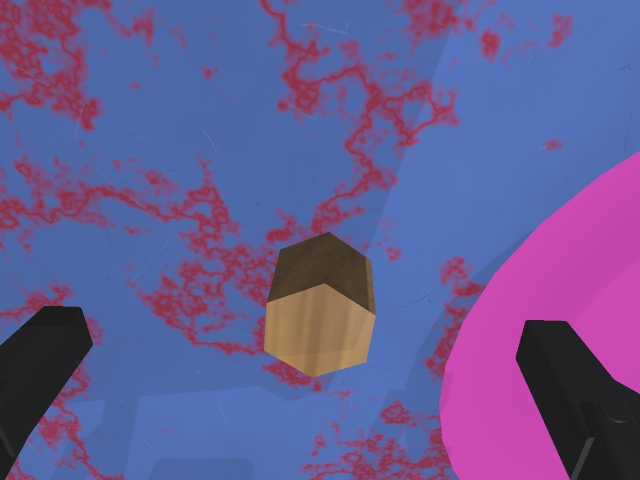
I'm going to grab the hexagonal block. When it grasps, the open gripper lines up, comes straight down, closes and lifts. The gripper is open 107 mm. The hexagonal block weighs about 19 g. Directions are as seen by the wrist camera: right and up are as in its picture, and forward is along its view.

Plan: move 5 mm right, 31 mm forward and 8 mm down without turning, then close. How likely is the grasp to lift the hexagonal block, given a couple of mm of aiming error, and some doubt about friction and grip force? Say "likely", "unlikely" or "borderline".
borderline

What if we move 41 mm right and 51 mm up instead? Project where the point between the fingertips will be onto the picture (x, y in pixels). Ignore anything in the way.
(464, 128)
